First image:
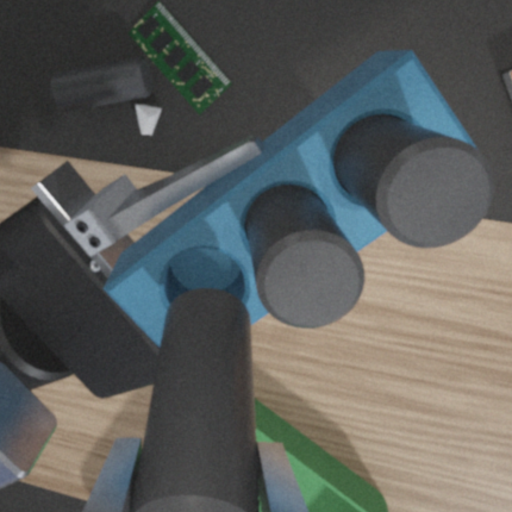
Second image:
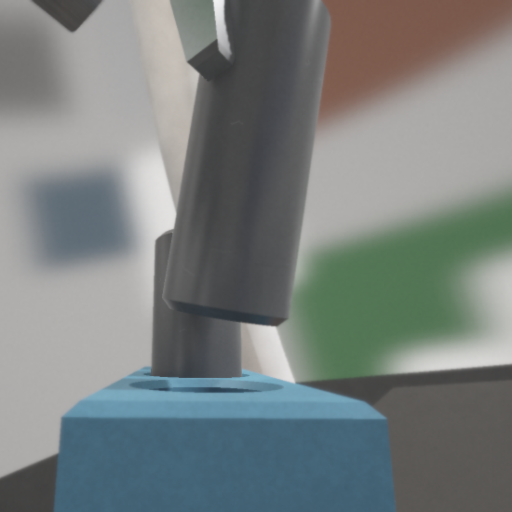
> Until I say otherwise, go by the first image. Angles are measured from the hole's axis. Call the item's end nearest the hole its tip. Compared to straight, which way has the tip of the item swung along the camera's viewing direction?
Toward the camera
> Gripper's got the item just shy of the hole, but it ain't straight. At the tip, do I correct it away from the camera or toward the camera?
Away
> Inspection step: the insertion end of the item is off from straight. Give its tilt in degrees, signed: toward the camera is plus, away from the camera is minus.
12°
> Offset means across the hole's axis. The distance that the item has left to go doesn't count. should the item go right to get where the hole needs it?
no
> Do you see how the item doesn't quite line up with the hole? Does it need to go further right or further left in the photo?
It needs to go further left.
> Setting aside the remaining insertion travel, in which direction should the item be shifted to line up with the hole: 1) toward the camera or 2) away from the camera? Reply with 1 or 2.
1
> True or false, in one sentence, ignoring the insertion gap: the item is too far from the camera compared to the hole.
True, it is too far from the camera.
